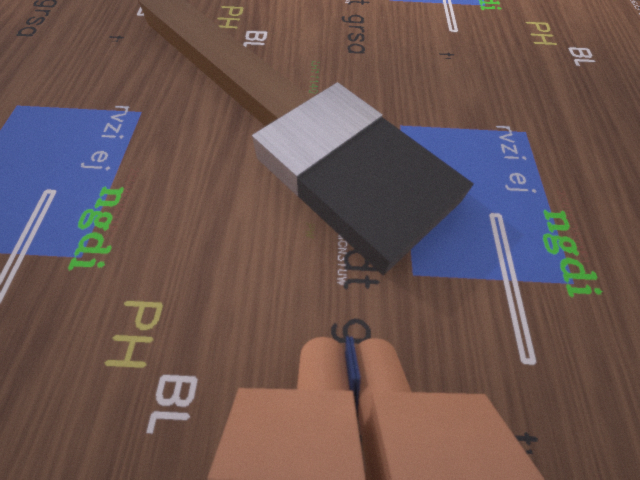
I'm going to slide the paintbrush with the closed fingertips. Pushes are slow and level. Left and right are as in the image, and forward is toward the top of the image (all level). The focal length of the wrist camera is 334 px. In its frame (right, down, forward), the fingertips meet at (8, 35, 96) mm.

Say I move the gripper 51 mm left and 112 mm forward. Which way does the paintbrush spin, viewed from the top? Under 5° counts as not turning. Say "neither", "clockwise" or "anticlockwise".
neither

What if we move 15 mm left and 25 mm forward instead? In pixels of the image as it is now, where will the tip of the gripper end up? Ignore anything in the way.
(298, 277)

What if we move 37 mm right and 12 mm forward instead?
(465, 319)
